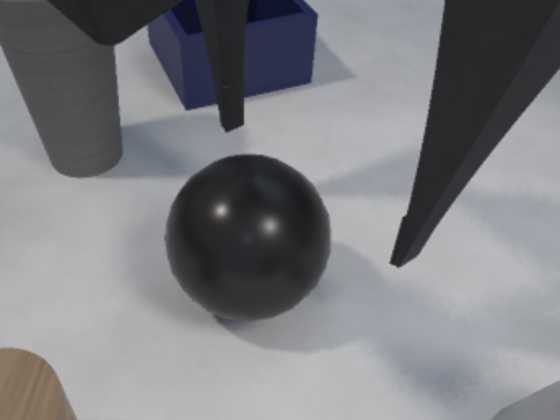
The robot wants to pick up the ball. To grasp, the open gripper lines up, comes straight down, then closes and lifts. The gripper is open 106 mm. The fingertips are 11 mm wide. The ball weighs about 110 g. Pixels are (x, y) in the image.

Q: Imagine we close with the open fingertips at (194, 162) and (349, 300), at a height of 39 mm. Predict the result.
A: It's held firmly, and lifts cleanly.
